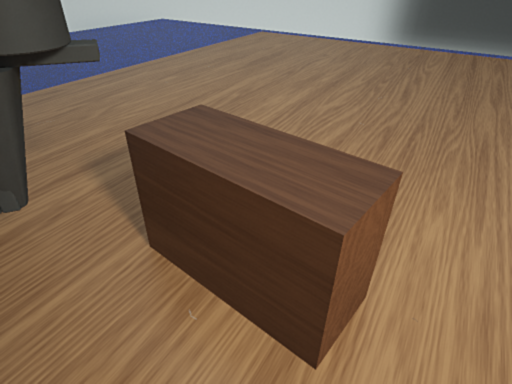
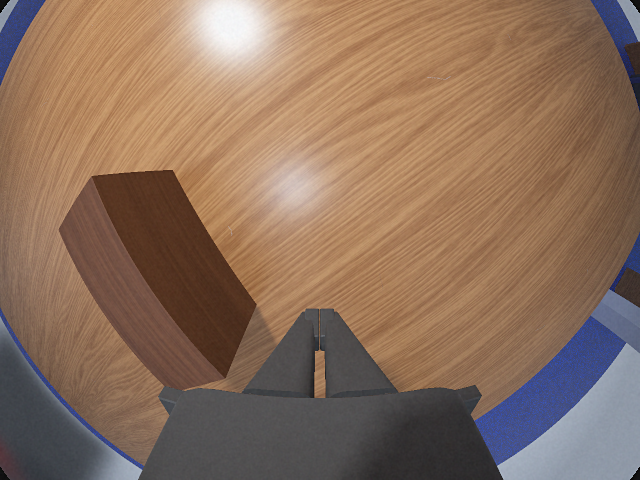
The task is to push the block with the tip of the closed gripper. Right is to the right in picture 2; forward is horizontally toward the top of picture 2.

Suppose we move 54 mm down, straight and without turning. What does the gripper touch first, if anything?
Nothing

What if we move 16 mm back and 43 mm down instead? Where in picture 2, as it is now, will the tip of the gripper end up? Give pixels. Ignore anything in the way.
(319, 300)
